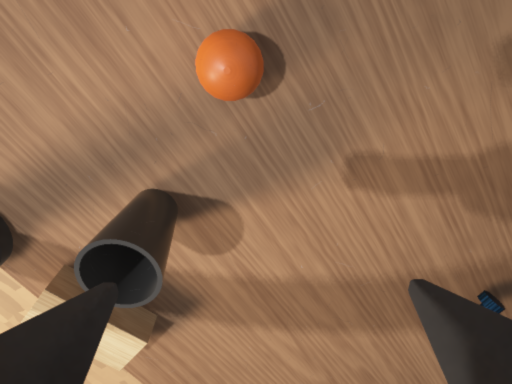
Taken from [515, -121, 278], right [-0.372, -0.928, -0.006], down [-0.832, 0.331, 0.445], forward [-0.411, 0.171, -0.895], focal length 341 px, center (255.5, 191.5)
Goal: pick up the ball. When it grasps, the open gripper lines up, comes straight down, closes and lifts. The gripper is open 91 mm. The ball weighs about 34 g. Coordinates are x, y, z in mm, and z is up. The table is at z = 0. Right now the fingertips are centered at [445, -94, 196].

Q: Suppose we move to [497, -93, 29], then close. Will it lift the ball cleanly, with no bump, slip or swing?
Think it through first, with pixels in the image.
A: Open fingertips: [165, 67] and [296, 64]
Their height above the table: 29 mm
Way in: clear.
The fingers overlap it by 19 mm from their tips.
Width at the pads: 45 mm
Once gripped, the pads press on it about 10° from head-on.
Weight: about 34 g
Center of mass: [229, 66], 1 mm horizontally from the middle of where it's gripped
The pads can hold that.
Answer: Yes.

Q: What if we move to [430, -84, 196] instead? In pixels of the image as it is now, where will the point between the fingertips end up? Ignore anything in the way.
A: [250, 328]

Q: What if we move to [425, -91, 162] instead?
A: [271, 267]
